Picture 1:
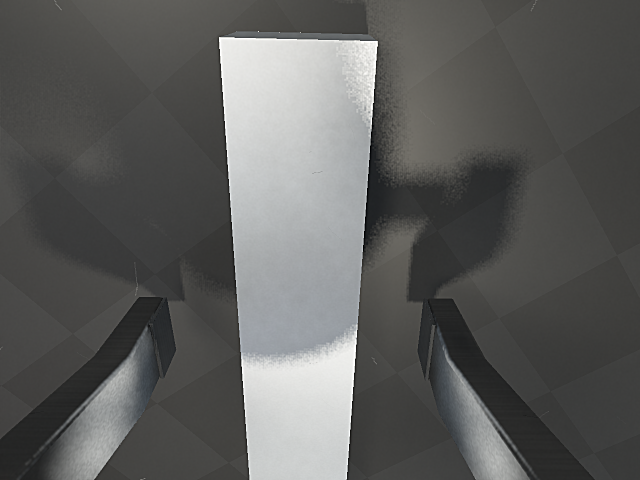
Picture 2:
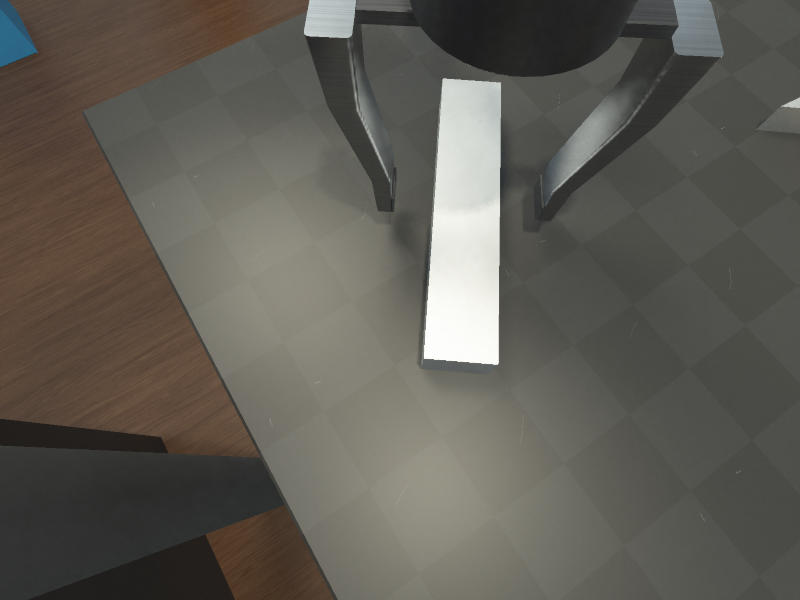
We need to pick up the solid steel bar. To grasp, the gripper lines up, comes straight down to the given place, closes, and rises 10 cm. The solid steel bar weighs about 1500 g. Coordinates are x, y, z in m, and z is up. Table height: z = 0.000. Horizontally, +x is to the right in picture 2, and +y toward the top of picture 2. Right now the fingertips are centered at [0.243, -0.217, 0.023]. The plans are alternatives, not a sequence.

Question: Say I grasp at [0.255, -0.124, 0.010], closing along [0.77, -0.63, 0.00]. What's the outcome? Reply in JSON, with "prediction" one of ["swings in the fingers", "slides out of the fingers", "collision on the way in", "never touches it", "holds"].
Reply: {"prediction": "slides out of the fingers"}

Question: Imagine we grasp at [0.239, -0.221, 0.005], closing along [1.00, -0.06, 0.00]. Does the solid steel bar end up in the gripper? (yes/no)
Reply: yes

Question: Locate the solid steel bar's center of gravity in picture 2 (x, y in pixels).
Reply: [463, 216]

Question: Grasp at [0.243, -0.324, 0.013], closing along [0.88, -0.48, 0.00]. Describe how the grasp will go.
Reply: It slips out as the fingers close.

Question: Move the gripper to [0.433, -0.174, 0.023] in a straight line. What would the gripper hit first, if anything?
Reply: The solid steel bar

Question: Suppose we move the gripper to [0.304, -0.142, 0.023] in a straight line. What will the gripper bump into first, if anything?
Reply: The solid steel bar

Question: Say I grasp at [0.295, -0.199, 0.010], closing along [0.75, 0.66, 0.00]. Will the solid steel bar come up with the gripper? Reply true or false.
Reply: false

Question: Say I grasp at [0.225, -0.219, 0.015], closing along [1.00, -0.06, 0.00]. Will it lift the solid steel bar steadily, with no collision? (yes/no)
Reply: yes

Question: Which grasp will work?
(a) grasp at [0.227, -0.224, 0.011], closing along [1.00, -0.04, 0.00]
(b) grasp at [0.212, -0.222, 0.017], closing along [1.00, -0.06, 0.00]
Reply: (a)

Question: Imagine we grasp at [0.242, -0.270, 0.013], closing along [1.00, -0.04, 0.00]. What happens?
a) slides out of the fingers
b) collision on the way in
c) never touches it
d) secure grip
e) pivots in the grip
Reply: e
